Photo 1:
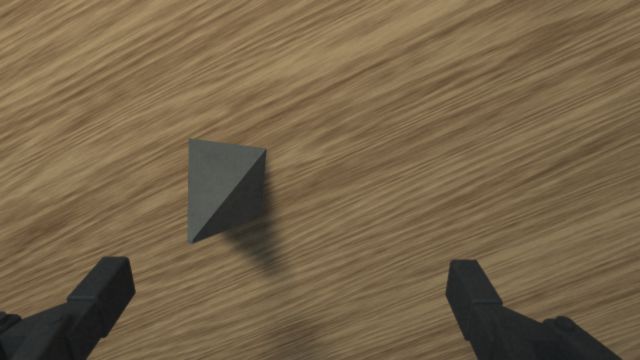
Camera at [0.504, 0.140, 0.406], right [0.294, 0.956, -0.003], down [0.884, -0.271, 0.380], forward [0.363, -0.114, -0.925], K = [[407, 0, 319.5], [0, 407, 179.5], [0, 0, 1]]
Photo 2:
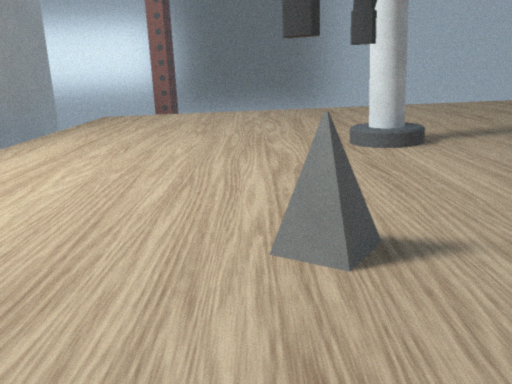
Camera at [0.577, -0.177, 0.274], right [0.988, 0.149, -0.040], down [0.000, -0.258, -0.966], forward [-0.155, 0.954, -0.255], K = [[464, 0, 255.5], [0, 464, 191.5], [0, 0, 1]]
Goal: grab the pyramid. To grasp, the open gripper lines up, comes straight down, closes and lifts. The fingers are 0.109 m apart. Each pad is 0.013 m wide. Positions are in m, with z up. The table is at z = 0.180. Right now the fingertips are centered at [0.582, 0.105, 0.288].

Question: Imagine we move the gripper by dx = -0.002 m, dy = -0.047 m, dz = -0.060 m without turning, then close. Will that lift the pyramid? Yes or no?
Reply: Yes

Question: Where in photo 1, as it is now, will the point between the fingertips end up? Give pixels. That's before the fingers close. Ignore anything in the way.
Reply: [206, 223]

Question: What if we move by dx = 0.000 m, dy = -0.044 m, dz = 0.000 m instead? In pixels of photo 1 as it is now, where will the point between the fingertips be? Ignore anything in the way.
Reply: [173, 306]

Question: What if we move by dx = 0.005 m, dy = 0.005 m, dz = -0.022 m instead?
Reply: [309, 249]

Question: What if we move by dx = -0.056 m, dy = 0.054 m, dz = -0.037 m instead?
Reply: [388, 57]
